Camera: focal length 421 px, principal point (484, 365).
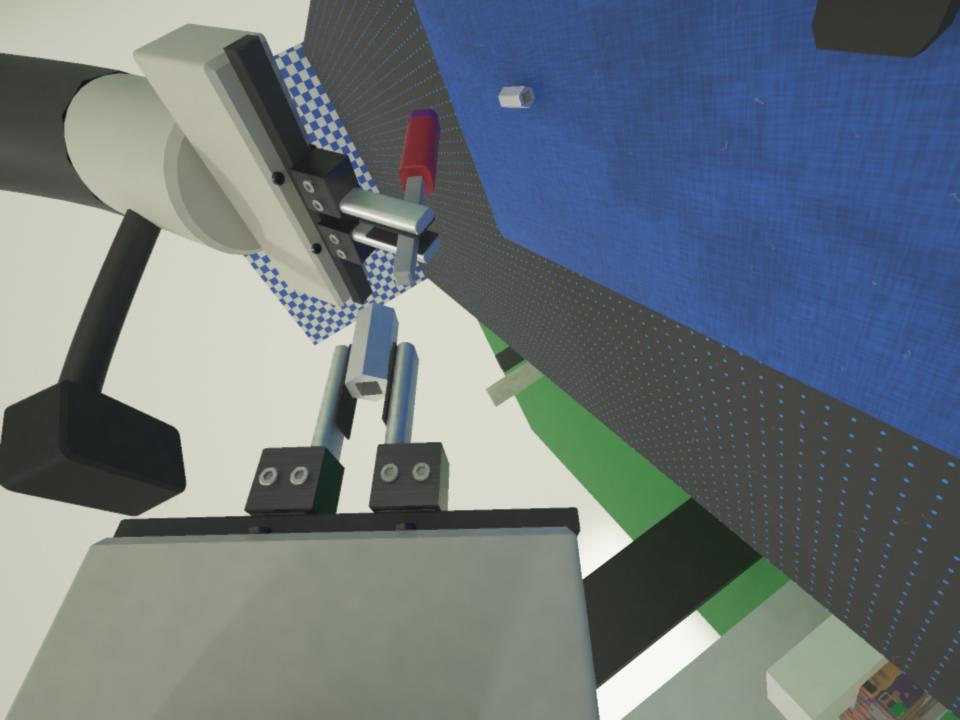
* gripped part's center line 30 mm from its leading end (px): (369, 388)
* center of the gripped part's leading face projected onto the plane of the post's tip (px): (383, 290)
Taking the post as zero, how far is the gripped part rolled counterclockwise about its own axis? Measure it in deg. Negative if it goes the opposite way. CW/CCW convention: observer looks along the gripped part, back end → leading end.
-1
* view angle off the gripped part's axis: 45 degrees
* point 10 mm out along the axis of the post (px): (400, 302)
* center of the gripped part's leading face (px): (378, 316)
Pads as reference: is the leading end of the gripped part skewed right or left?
left
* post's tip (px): (403, 280)
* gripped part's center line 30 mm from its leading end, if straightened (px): (365, 393)
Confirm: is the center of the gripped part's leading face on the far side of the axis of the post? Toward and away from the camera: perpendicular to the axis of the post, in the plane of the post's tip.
yes
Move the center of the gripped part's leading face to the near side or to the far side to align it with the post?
near side
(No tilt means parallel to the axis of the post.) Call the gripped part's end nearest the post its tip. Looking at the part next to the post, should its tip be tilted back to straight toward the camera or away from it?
Its tip should be tilted back toward the camera.
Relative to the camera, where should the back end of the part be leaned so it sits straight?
Away from the camera
